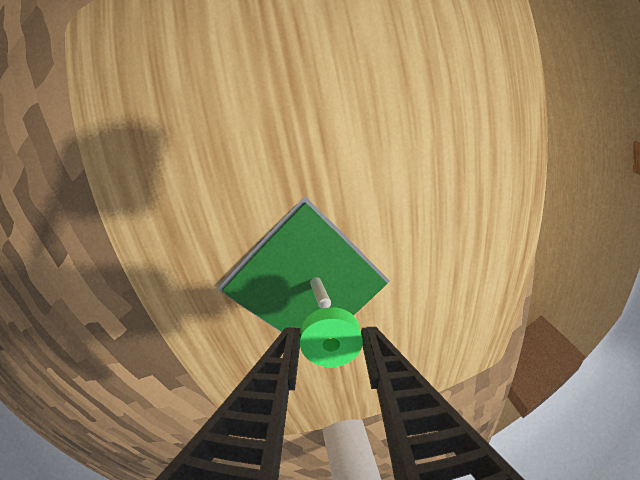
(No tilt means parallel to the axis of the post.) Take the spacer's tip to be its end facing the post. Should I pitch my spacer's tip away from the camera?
No.

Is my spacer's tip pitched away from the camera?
Yes.

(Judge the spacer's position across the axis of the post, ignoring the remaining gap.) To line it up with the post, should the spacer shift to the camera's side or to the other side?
the other side

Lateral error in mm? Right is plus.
-2.7 mm

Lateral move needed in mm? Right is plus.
2.7 mm

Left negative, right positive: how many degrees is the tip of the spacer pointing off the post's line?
11°
